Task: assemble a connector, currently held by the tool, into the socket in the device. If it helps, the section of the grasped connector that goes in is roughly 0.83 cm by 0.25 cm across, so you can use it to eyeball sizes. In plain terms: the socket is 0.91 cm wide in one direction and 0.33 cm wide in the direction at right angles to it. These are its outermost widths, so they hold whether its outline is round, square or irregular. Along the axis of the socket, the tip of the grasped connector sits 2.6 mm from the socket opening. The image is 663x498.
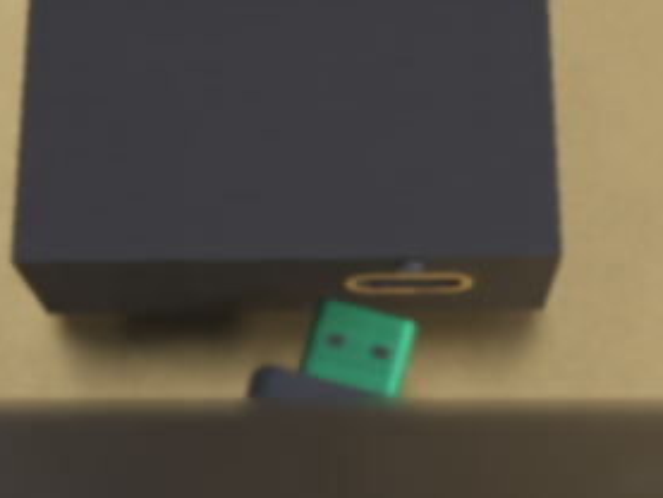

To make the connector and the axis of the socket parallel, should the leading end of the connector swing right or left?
Left
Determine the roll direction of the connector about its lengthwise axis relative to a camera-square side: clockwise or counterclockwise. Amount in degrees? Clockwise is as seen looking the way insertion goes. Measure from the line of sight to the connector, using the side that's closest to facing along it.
3° counterclockwise
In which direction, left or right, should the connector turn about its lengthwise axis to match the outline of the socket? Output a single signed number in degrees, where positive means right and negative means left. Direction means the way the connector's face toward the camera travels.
-2
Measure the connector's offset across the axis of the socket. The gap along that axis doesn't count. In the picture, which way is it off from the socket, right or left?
left
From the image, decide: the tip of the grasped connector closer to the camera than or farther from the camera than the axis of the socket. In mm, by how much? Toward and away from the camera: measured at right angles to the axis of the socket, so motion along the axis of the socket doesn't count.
0.6 mm closer
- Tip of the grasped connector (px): (368, 312)
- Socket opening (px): (409, 282)
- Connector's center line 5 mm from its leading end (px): (351, 370)
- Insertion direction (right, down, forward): [0.00, -0.94, 0.33]
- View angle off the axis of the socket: 73°
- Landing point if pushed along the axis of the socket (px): (367, 281)
